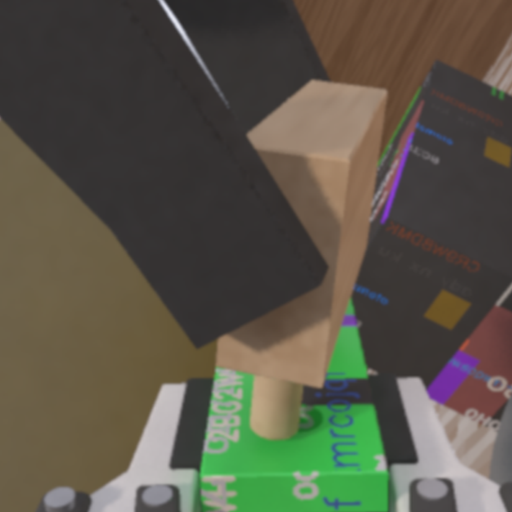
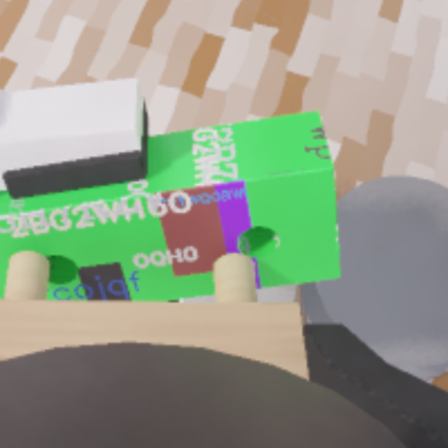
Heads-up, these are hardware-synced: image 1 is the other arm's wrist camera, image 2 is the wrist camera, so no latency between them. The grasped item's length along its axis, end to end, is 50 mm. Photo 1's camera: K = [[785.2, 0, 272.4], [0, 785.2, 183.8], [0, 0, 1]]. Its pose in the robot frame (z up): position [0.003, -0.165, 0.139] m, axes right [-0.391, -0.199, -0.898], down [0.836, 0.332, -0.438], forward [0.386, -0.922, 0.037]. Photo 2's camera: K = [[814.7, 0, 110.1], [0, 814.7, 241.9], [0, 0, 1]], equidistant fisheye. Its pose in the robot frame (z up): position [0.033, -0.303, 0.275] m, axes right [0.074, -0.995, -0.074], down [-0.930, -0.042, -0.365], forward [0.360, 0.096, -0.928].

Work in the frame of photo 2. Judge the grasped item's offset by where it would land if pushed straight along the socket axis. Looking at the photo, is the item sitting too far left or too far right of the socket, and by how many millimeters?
Too far left, 4.8 mm
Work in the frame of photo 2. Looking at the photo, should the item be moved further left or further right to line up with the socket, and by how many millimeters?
Further right, 4.8 mm
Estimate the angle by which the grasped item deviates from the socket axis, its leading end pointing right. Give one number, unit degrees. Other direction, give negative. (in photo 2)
-1
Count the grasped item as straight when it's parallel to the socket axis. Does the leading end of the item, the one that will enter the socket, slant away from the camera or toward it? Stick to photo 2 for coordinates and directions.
toward
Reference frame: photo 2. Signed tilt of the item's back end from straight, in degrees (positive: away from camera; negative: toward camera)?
+7°
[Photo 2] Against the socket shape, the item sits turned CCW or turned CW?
CW
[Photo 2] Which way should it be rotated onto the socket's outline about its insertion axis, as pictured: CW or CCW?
CCW
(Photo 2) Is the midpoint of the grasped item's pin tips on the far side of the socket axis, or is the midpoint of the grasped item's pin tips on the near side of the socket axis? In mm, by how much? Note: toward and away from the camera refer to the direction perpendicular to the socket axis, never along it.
1.0 mm to the far side
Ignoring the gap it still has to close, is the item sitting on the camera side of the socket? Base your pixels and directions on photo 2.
No
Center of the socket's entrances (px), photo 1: (296, 360)
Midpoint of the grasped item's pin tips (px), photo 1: (297, 368)
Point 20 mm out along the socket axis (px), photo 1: (294, 265)
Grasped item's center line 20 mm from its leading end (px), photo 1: (307, 271)
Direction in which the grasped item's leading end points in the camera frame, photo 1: [-0.09, 0.95, 0.29]
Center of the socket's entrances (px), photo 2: (156, 256)
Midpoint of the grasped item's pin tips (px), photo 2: (131, 263)
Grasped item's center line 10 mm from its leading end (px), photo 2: (130, 304)
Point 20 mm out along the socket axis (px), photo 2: (155, 333)
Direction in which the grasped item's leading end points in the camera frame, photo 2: [0.03, -0.76, 0.65]
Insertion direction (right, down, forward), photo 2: [0.05, -0.68, 0.74]
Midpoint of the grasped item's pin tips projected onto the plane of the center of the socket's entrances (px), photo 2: (131, 259)
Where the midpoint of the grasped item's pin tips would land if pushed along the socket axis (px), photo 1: (297, 372)
